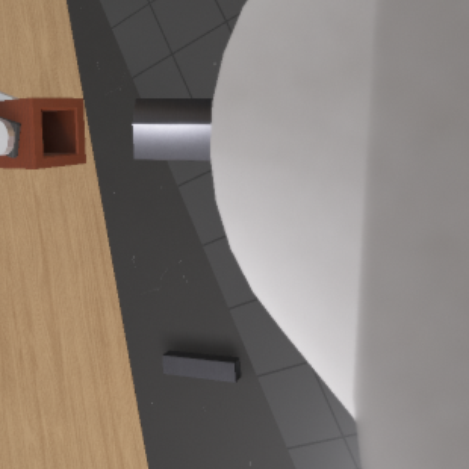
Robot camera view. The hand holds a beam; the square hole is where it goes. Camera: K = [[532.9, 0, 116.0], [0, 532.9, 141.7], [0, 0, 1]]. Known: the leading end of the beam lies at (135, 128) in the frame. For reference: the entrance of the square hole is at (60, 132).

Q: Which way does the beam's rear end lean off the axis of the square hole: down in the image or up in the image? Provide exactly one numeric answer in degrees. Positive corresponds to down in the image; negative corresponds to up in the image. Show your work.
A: Leading end at (135, 128)
20 mm back along its center line: (197, 129)
If it were straight, that would be at (187, 126)
The difference has a component of 3.2 px down in the image
At about 3.24 px/mm, that's 3.2 / 3.24 = 1.0 mm
Its rear end leans asin(1.0 / 20) = 3° that way, so its leading end points up in the image
=> 3

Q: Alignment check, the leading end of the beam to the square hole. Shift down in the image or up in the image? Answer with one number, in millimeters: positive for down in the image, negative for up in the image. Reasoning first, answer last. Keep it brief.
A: Leading end at (135, 128), square hole at (60, 132)
Gap along the axis ≈ 25.5 mm
Pushed straight in, it lands at (79, 130)
Its miss has a component of 0.6 px up in the image
Scale that way ≈ 2.87 px/mm
Offset = 0.6 / 2.87 = 0.2 mm
=> 0.2

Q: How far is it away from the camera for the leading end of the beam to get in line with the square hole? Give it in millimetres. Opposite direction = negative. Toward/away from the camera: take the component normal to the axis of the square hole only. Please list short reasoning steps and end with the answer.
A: Leading end at (135, 128), square hole at (60, 132)
Gap along the axis ≈ 25.5 mm
Pushed straight in, it lands at (79, 130)
Its miss has a component of 18.8 px away from the camera
Scale that way ≈ 2.08 px/mm
Offset = 18.8 / 2.08 = 9.0 mm
=> -9.0

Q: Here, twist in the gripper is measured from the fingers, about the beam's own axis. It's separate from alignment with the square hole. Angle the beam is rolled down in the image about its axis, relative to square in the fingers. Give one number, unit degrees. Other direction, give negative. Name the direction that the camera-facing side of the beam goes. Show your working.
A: Across its leading end, its midline runs from (134, 108) to (135, 147)
Square in the fingers, that would run from (135, 105) to (134, 151)
So it's rolled about 33° down in the image
=> 33

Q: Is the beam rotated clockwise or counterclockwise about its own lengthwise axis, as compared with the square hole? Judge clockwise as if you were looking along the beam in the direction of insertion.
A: Counterclockwise

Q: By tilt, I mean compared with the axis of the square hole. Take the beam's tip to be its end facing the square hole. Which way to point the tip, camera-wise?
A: Away from the camera.

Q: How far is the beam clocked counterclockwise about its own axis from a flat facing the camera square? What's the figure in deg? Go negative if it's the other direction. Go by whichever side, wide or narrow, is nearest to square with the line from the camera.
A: 33
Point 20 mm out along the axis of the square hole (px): (103, 130)
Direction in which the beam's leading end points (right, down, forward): [-0.99, -0.02, 0.11]
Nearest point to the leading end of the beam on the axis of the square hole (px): (116, 130)
